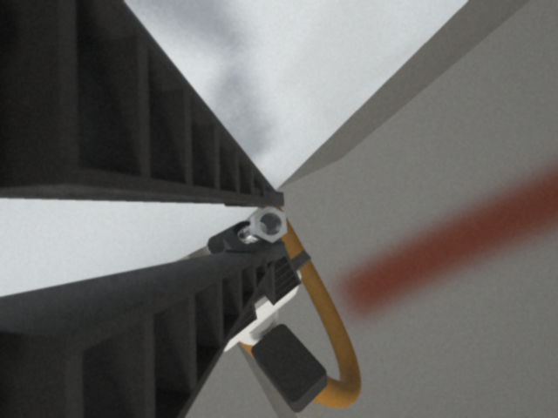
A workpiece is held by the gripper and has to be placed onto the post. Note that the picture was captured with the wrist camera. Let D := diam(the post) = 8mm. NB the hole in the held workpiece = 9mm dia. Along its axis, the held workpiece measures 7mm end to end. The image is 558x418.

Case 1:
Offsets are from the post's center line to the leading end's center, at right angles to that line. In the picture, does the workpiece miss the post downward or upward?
It misses upward in the picture.

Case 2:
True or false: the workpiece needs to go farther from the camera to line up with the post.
False

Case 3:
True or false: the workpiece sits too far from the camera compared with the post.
True
